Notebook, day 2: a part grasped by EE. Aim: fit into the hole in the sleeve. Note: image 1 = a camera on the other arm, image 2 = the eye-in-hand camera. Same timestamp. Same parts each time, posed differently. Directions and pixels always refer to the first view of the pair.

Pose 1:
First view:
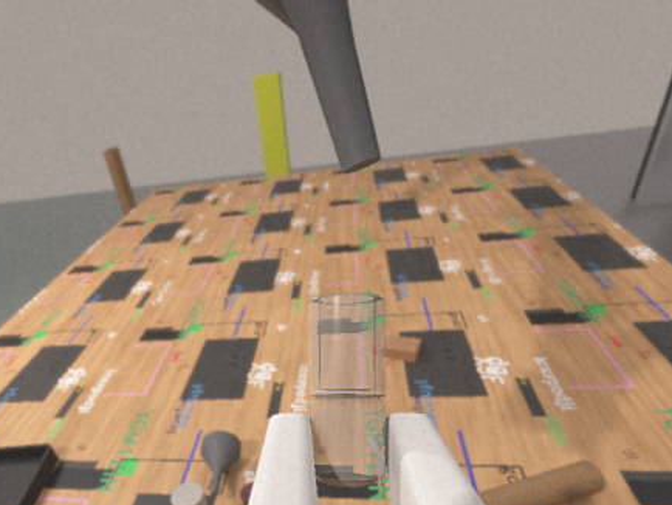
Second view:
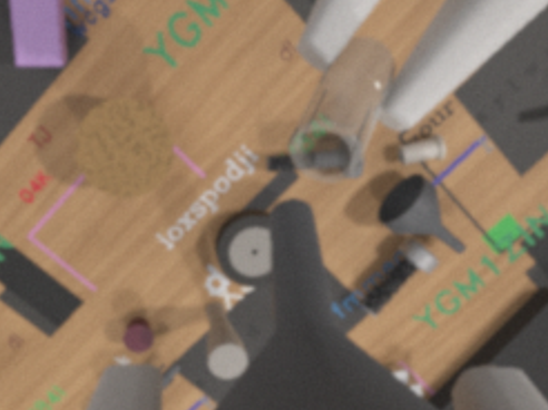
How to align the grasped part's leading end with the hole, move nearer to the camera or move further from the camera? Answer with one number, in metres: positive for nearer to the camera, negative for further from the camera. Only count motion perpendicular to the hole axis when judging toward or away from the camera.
-0.0032
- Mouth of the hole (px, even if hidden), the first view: (346, 299)

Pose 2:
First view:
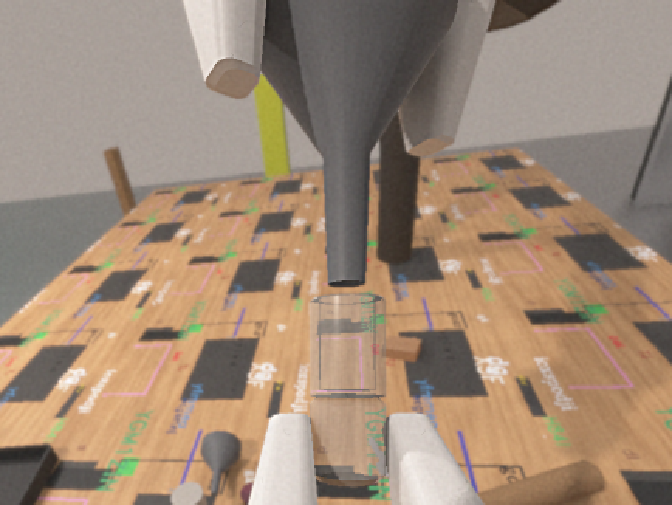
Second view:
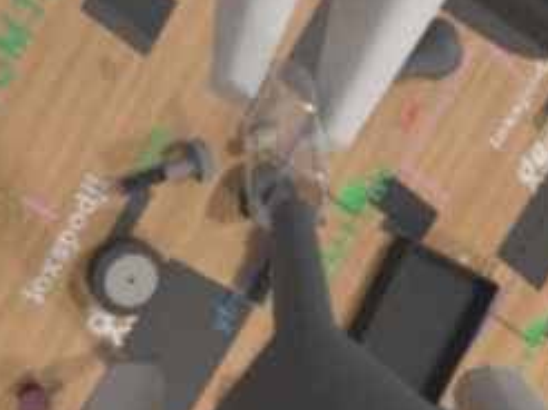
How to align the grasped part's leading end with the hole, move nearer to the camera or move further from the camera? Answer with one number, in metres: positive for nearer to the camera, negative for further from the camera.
0.0000
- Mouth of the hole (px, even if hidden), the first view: (346, 299)

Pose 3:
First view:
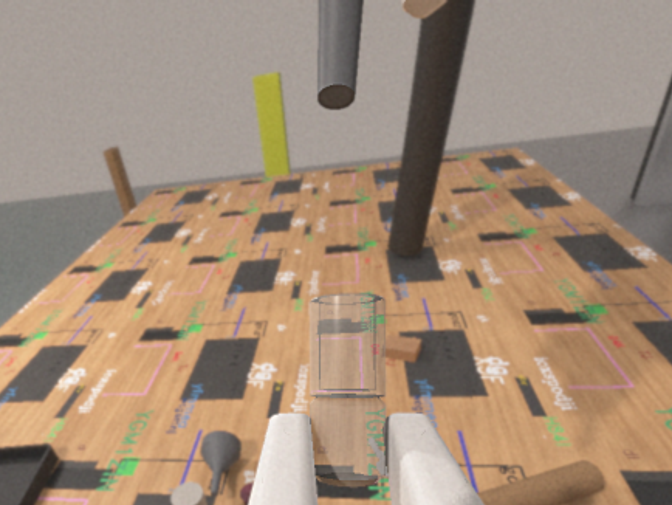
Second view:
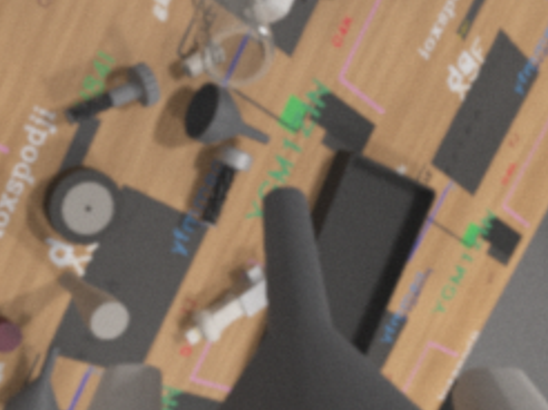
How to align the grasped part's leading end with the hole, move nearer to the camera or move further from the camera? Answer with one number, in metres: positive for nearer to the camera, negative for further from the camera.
-0.0008
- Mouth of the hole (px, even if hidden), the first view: (346, 299)
